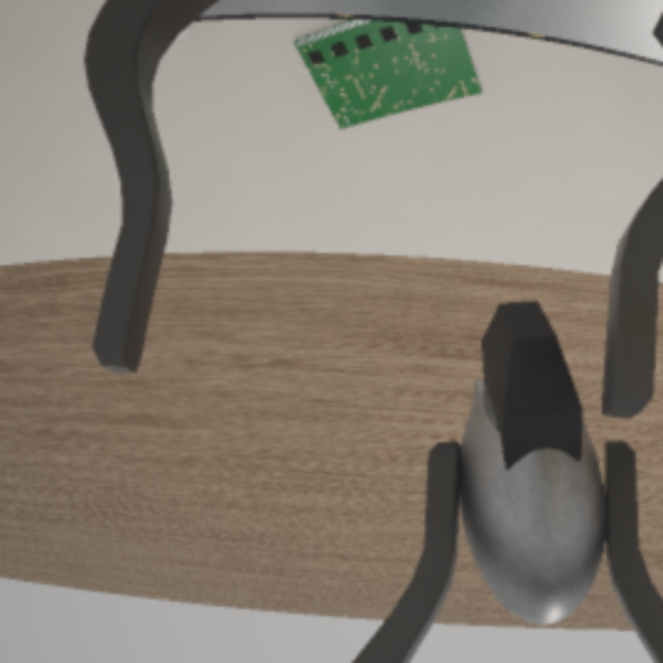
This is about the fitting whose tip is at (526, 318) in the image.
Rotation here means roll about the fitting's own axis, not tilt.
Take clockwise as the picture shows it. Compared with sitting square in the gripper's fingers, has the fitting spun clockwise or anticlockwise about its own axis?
Anticlockwise

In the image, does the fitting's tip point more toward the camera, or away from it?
Toward

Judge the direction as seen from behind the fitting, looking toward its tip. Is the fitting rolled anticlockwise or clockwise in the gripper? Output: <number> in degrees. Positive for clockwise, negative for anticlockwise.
12

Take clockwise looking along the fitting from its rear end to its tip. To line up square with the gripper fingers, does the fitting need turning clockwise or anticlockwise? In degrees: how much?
12° anticlockwise

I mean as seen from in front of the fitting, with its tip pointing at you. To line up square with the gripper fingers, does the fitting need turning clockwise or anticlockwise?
Clockwise
